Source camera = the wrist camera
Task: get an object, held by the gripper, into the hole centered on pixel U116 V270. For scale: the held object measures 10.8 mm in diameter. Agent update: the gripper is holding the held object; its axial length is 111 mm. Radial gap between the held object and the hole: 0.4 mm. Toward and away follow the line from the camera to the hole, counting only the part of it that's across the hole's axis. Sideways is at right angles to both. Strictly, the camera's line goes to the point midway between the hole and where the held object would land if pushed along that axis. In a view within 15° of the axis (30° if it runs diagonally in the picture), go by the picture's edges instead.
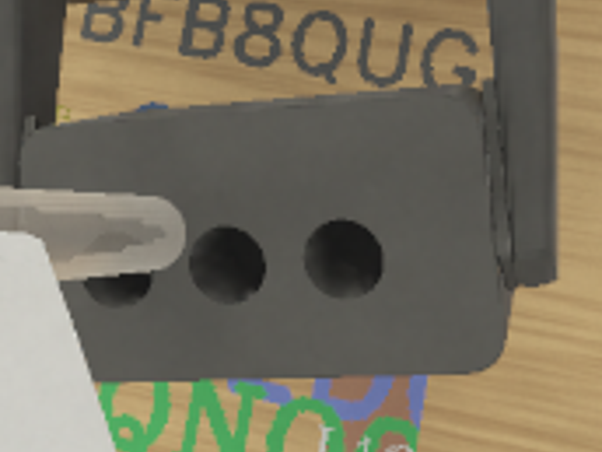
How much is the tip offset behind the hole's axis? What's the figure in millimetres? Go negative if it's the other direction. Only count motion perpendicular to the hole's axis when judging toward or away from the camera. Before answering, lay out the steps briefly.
Tip at [150, 233], hole at [116, 270]
Gap along the axis ≈ 7.9 mm
Pushed straight in, it lands at [162, 227]
Its miss has a component of 61.1 px toward the viewer
Scale that way ≈ 6.29 px/mm
Offset = 61.1 / 6.29 = 9.7 mm
Answer: -9.7
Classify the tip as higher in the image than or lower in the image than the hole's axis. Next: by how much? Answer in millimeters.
higher, 2.6 mm
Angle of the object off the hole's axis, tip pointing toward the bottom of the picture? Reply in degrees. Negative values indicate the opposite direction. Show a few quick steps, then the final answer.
Tip at [150, 233]
50 mm back along its center line: [39, 236]
If it were straight, that would be at [46, 283]
The difference has a component of 45.7 px toward the top of the picture
At about 8.66 px/mm, that's 45.7 / 8.66 = 5.3 mm
Its back end leans asin(5.3 / 50) = 6° that way, so its tip points toward the bottom of the picture
Answer: 6
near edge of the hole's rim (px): [148, 254]
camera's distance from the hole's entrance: 24.7 cm
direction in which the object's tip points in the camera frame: [0.35, 0.16, 0.92]
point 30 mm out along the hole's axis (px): [58, 301]
